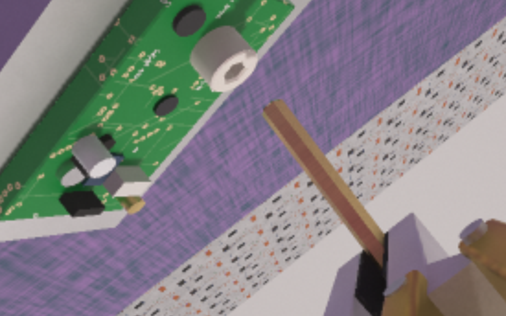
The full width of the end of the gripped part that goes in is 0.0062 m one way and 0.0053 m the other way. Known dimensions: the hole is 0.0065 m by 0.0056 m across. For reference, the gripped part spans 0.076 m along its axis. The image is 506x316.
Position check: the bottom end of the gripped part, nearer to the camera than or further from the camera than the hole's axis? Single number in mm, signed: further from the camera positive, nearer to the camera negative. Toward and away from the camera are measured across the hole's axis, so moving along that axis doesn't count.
0.8
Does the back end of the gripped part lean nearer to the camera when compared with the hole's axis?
No
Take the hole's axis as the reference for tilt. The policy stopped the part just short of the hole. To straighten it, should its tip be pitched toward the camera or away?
Its tip should be pitched away from the camera.
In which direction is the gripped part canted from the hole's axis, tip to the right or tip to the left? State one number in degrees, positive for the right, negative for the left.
3.7
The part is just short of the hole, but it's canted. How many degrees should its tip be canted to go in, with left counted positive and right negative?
+3.7°
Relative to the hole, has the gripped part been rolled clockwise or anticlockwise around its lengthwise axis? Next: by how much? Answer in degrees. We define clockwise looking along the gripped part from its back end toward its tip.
Can't tell exactly from this view: somewhere between 37.0° clockwise and 3.0° clockwise. I'd look again from closer, or from another side.
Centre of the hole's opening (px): (235, 72)
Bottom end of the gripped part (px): (271, 106)
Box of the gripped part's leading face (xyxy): [261, 98, 280, 113]
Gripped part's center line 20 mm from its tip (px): (322, 173)
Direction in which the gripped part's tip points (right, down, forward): [-0.60, -0.79, 0.06]
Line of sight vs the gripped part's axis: 72.8°
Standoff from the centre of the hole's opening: 11.7 mm
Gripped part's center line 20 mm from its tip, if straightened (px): (325, 168)
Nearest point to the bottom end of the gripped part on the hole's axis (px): (266, 108)
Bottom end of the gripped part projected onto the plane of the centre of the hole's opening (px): (240, 70)
